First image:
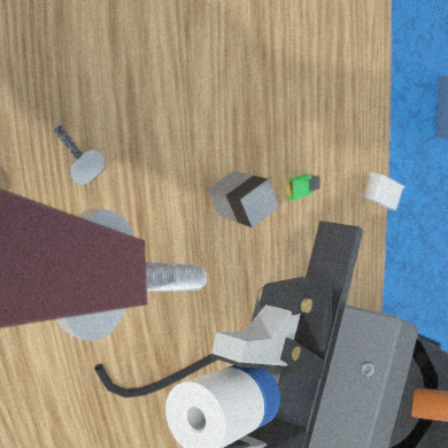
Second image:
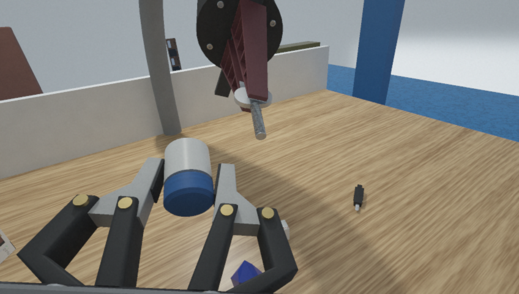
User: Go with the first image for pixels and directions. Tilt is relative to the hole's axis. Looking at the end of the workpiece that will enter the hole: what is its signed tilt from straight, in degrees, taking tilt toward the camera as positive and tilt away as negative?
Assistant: -6°

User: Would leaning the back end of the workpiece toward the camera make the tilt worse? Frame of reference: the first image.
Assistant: Yes

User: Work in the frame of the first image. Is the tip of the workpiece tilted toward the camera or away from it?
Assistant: away

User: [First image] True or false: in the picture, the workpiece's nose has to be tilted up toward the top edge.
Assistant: True

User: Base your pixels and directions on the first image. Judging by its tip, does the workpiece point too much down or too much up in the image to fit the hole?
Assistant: down

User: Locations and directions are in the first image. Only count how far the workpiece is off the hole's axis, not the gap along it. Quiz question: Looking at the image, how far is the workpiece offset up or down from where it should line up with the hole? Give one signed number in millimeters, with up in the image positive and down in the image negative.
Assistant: +33.0 mm

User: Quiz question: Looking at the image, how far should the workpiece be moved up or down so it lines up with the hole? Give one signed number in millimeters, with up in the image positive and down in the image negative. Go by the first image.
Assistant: -33.0 mm

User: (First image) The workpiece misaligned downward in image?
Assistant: No

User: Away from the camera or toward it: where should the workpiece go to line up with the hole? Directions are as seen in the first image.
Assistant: Away from it
